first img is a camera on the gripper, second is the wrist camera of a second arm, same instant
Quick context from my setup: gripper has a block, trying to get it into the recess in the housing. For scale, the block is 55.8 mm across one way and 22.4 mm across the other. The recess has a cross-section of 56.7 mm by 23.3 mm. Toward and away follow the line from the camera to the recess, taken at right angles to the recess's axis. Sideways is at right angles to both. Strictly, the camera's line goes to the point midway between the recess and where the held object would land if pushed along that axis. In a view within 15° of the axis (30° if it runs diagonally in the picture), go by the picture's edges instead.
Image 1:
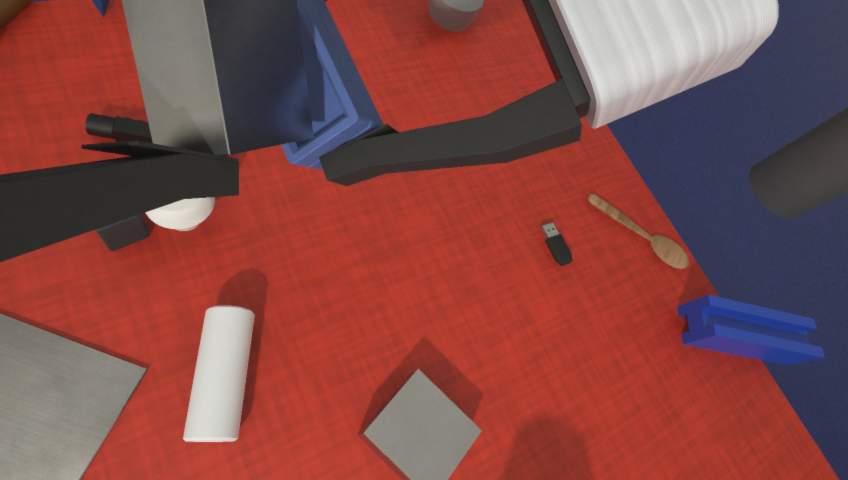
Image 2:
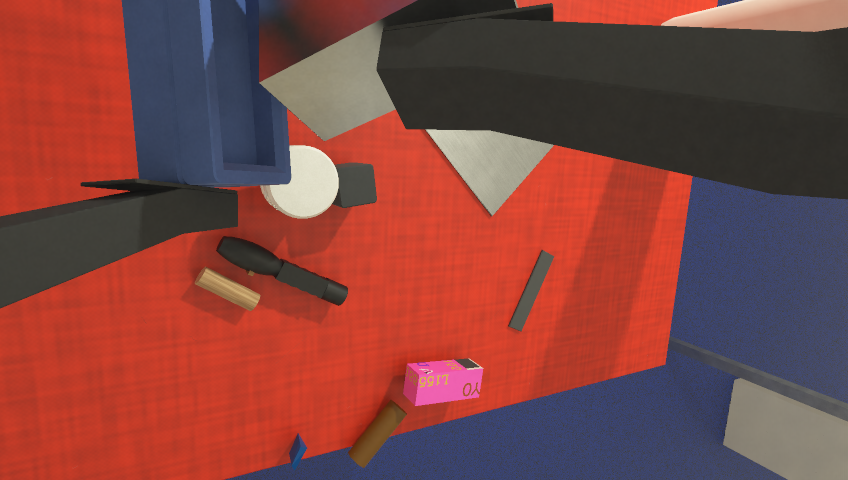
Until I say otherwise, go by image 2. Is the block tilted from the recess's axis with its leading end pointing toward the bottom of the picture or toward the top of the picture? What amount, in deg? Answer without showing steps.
down, 17°
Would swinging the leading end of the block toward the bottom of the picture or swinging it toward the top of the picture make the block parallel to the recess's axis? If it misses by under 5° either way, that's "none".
up
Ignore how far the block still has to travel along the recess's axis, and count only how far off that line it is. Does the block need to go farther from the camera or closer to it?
Farther from the camera, by 2 mm.
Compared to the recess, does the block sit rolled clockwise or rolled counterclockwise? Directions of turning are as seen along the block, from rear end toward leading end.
clockwise
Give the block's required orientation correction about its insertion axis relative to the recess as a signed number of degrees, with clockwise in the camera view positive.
-28°
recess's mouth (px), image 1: (288, 66)
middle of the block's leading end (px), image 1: (274, 57)
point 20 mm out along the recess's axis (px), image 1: (251, 48)
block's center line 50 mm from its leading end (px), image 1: (173, 43)
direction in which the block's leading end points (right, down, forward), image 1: [0.21, -0.29, 0.94]
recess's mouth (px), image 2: (249, 54)
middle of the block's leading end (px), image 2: (289, 28)
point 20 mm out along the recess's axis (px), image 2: (318, 45)
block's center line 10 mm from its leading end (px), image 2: (323, 9)
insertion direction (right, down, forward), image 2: [-0.96, 0.01, 0.28]
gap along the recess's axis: 14 mm
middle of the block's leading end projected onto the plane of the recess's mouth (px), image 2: (239, 35)
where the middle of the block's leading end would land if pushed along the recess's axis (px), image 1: (299, 70)
